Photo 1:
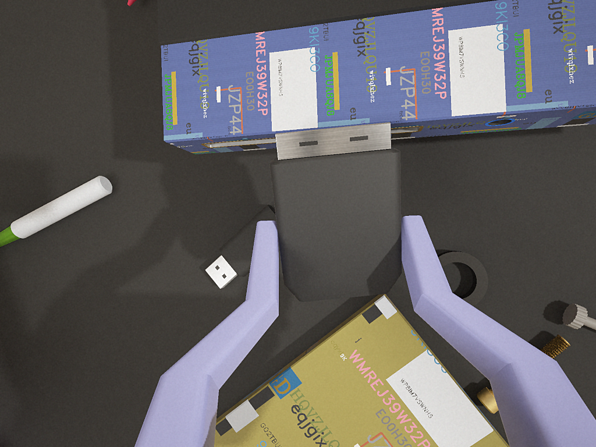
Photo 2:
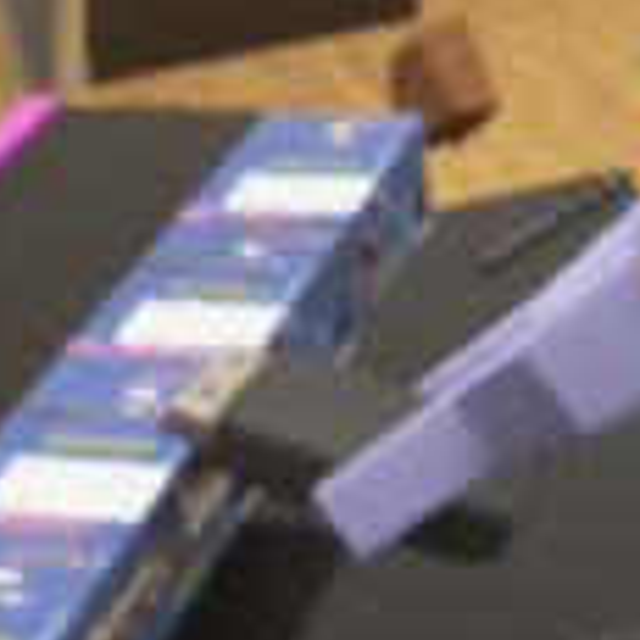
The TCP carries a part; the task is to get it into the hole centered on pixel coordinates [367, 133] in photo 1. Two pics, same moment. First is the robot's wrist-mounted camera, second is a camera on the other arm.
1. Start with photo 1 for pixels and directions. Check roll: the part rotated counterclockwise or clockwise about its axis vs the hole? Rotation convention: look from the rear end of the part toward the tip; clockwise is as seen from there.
Clockwise
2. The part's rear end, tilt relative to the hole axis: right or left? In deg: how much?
Right, 1 degree
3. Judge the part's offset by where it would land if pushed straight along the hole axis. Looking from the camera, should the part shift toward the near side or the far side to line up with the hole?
Far side
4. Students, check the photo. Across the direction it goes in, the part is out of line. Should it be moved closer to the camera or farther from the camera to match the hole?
Farther
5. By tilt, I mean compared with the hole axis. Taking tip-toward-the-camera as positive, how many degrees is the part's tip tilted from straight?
19 degrees
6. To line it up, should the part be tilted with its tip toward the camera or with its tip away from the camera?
Tilt it 19° with its tip away from the camera.
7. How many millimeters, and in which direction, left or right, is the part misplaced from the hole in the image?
10.1 mm, left
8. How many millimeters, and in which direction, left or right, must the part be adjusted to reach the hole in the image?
10.1 mm, right
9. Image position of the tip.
(331, 127)
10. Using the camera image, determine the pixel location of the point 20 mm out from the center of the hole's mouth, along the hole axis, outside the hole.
(370, 196)
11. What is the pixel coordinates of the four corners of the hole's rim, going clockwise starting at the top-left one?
(317, 134), (420, 126), (418, 131), (319, 138)
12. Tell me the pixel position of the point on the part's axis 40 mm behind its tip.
(340, 265)
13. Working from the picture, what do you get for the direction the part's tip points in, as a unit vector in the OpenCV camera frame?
[-0.09, -0.94, -0.31]
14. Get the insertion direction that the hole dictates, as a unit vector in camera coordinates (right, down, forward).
[-0.04, -1.00, 0.01]
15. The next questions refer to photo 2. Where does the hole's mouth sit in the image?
(216, 476)
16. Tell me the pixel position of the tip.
(195, 383)
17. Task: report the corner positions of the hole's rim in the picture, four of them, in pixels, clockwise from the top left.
(248, 410), (252, 441), (183, 545), (178, 513)
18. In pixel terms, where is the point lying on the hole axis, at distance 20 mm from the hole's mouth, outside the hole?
(345, 486)
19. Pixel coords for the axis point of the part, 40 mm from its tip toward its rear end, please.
(462, 484)
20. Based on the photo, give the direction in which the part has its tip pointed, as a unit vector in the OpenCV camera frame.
[-0.92, -0.36, 0.14]
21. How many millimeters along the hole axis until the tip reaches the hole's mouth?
2.6 mm
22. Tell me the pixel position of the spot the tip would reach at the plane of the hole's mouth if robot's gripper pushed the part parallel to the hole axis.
(178, 382)
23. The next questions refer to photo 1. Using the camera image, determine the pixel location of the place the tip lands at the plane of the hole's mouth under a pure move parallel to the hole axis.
(331, 117)
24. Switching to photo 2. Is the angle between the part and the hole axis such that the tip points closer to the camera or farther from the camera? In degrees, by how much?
Closer, 10 degrees
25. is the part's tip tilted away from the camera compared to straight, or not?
no
